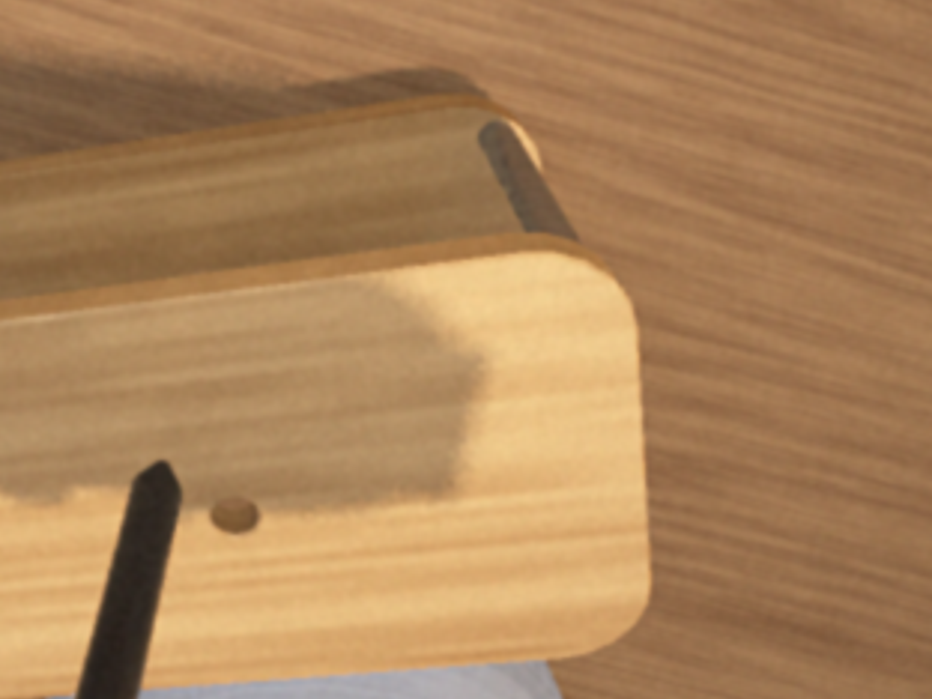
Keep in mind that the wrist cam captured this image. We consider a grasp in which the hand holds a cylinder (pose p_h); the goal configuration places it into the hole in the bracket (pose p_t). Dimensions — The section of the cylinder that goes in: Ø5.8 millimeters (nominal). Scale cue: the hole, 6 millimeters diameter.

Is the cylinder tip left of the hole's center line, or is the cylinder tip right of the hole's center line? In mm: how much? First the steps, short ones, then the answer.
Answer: Tip at [163, 466], hole at [234, 517]
Gap along the axis ≈ 6.1 mm
Pushed straight in, it lands at [163, 427]
Its miss has a component of 68.4 px left
Scale that way ≈ 8.37 px/mm
Offset = 68.4 / 8.37 = 8.2 mm
=> Left, 8.2 mm
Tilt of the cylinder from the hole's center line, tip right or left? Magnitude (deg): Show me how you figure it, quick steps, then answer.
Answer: Tip at [163, 466]
20 mm back along its center line: [124, 623]
If it were straight, that would be at [161, 623]
The difference has a component of 37.4 px left
At about 10.32 px/mm, that's 37.4 / 10.32 = 3.6 mm
Its back end leans asin(3.6 / 20) = 10° that way, so its tip points right
=> Right, 10 degrees
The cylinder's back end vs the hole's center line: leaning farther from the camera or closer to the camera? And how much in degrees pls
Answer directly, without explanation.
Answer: Farther, 1 degree
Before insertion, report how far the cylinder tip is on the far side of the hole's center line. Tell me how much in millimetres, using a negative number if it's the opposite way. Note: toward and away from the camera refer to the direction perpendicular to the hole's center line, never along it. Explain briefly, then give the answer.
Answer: Tip at [163, 466], hole at [234, 517]
Gap along the axis ≈ 6.1 mm
Pushed straight in, it lands at [163, 427]
Its miss has a component of 90.0 px closer to the camera
Scale that way ≈ 6.46 px/mm
Offset = 90.0 / 6.46 = 13.9 mm
=> -13.9
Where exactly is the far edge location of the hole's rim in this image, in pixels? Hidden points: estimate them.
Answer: [235, 536]
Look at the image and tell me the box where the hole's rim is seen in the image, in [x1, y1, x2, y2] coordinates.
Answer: [209, 499, 259, 536]
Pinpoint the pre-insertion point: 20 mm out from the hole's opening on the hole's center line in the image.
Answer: [244, 670]
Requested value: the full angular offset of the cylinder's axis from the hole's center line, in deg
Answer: 11 degrees
